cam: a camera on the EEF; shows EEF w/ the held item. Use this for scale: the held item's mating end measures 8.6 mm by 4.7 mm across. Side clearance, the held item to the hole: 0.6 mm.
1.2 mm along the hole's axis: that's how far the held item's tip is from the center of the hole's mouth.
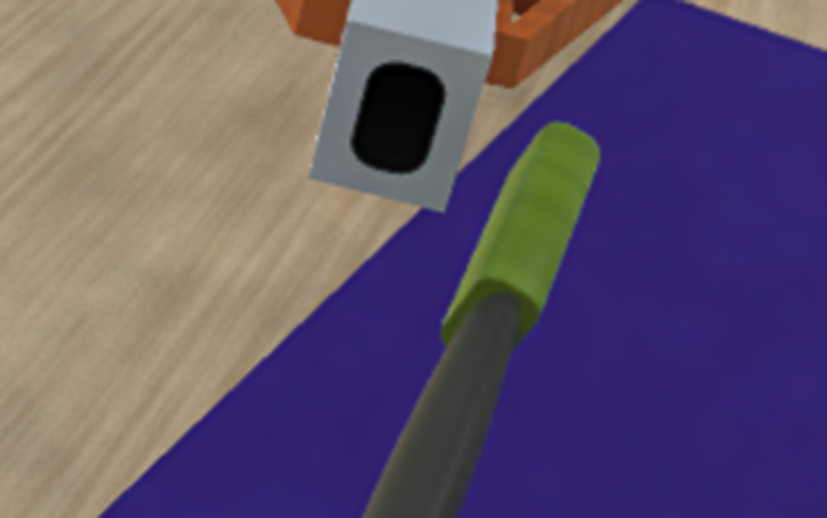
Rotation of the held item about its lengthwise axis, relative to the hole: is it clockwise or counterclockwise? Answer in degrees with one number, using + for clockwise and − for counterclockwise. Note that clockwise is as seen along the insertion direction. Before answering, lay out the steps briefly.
Across its tip, its midline runs from (527, 148) to (581, 180)
Matched to the hole, that would run from (525, 153) to (583, 175)
So it's rolled about 12° clockwise
=> +12
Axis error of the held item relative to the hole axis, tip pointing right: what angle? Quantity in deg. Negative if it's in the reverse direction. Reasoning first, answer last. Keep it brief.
Tip at (554, 164)
30 mm back along its center line: (423, 482)
If it were straight, that would be at (546, 466)
The difference has a component of 119.6 px left
At about 17.13 px/mm, that's 119.6 / 17.13 = 7.0 mm
Its rear end leans asin(7.0 / 30) = 13° that way, so its tip points right
=> +13
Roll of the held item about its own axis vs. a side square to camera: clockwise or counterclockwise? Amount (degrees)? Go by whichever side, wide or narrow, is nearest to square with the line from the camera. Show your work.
Across its tip, its midline runs from (527, 148) to (581, 180)
Square to the camera, that would run from (525, 152) to (583, 176)
So it's rolled about 11° clockwise
=> 11° clockwise
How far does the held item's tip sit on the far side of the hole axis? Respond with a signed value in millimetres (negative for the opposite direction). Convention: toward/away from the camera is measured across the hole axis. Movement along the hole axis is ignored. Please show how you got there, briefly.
Tip at (554, 164), hole at (397, 119)
Gap along the axis ≈ 1.2 mm
Pushed straight in, it lands at (554, 155)
Its miss has a component of 19.8 px farther from the camera
Scale that way ≈ 11.26 px/mm
Offset = 19.8 / 11.26 = 1.8 mm
=> +1.8
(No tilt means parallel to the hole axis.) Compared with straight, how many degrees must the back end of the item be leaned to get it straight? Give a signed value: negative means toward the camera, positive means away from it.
-7°
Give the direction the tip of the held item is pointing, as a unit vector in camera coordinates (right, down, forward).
[0.37, -0.56, 0.74]
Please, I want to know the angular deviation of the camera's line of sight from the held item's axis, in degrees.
43
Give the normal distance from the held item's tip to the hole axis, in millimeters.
11.8
